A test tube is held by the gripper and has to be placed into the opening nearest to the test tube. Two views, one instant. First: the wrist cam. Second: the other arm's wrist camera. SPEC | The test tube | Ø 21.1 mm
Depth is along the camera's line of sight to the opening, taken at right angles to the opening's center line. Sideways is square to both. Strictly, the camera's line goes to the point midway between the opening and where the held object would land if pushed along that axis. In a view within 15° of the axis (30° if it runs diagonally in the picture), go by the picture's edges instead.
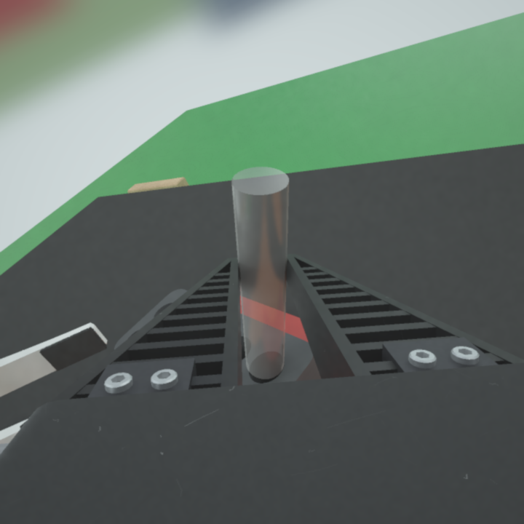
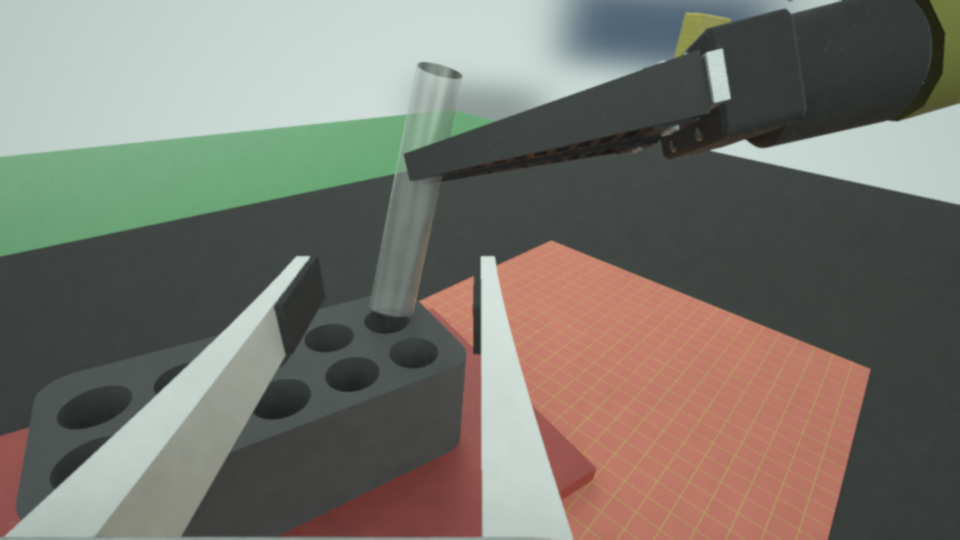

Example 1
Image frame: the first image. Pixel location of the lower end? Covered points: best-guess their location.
(265, 363)

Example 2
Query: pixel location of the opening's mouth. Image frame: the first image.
(266, 366)

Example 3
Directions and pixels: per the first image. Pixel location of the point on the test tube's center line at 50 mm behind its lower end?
(263, 300)

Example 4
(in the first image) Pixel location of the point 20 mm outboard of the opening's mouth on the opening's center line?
(252, 344)

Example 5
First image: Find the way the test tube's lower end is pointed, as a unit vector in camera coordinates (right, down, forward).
[0.02, 0.76, 0.65]

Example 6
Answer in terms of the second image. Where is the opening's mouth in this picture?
(387, 320)

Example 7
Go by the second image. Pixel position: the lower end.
(390, 311)

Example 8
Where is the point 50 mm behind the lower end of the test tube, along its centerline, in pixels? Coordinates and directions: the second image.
(411, 209)

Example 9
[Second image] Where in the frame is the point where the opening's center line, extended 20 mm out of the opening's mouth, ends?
(386, 285)

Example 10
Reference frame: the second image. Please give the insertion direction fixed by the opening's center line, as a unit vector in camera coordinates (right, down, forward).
[-0.07, 0.88, 0.47]

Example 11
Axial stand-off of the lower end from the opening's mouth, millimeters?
4.9 mm

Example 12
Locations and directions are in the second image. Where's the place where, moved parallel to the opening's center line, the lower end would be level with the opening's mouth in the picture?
(391, 319)

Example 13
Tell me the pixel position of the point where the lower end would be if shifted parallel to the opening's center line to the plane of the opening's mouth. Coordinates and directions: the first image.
(268, 368)

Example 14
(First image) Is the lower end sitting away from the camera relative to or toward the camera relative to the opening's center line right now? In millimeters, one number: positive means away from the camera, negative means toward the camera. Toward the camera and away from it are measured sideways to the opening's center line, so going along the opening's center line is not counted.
-2.0

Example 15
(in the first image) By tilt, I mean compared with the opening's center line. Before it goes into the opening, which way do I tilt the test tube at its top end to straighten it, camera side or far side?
Far side

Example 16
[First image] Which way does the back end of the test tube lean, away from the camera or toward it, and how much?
Toward the camera, 13 degrees.

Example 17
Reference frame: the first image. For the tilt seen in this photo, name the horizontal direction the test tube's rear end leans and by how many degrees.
Right, 17°
